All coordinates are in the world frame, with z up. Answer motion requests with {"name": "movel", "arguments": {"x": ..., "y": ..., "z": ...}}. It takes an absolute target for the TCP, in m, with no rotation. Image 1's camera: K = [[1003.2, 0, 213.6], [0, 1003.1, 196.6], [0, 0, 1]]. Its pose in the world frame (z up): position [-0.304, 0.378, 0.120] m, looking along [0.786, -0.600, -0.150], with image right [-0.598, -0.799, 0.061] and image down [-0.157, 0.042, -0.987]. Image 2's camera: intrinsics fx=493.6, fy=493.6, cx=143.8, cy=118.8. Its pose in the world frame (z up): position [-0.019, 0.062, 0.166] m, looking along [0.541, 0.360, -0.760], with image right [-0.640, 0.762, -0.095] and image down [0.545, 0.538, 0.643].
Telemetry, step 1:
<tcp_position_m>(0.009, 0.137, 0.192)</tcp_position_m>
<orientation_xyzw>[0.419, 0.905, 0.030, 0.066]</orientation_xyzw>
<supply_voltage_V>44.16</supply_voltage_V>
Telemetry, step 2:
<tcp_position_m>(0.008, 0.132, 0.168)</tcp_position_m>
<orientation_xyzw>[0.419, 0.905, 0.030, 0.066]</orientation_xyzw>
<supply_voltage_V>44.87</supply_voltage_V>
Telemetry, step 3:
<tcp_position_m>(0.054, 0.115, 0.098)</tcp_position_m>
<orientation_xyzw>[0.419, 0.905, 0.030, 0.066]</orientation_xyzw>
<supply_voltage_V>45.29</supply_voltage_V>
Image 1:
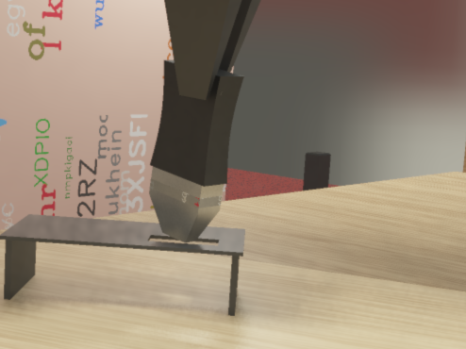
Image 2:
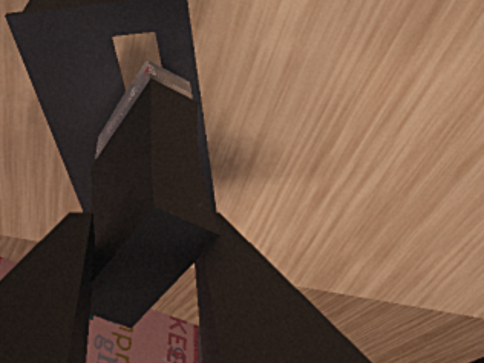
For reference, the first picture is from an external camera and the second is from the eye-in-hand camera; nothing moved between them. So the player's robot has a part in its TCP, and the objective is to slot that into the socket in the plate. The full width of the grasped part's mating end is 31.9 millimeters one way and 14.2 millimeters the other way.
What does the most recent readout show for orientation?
[0.419, 0.905, 0.030, 0.066]
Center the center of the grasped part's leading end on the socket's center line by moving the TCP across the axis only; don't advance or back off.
{"name": "movel", "arguments": {"x": 0.052, "y": 0.113, "z": 0.098}}
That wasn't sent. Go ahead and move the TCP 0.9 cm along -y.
{"name": "movel", "arguments": {"x": 0.054, "y": 0.106, "z": 0.098}}
